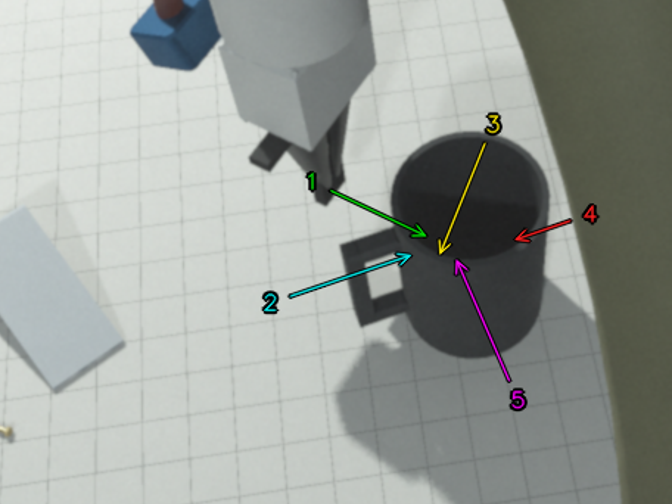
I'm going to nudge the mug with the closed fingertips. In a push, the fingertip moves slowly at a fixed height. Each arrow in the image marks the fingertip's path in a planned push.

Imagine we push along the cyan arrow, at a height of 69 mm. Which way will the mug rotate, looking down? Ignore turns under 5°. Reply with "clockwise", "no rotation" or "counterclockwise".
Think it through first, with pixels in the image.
The push goes from (290, 296) to (409, 255).
In the image, it goes mostly right.
The center of mass is at (460, 259). Projected to the push's height, it's at (459, 236).
The push's line passes through the center of mass.
Pushing right, through the center of mass, slides it with almost no turn.
Answer: no rotation
